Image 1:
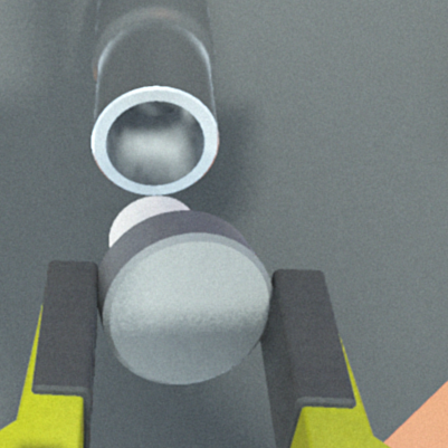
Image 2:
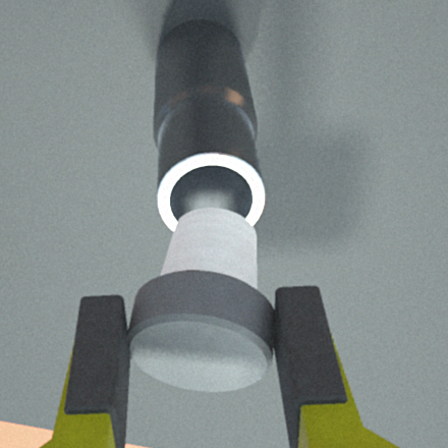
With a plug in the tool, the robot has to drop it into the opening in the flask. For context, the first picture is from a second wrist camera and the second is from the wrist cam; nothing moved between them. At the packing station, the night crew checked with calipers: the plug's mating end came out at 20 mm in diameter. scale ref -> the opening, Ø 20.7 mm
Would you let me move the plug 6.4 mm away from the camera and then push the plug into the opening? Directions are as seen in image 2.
Not yet. Swing the plug's rear end 10 degrees right and 14 degrees toward the camera, pivoting on its tip. Then make that move, and slide it straight in.
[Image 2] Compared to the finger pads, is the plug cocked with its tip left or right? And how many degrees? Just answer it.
Right, 9 degrees
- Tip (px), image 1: (154, 238)
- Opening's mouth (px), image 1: (154, 145)
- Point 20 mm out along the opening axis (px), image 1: (156, 201)
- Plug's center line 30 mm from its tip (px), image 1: (189, 314)
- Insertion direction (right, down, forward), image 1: [0.06, -0.68, 0.73]
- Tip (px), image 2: (215, 235)
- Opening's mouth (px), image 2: (211, 201)
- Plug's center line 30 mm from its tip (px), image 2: (197, 357)
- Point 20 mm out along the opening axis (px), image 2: (215, 250)
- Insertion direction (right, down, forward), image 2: [0.00, -0.60, 0.80]
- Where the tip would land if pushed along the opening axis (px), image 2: (210, 178)
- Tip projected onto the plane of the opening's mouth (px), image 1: (152, 170)
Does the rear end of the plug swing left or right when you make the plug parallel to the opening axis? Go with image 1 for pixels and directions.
Left
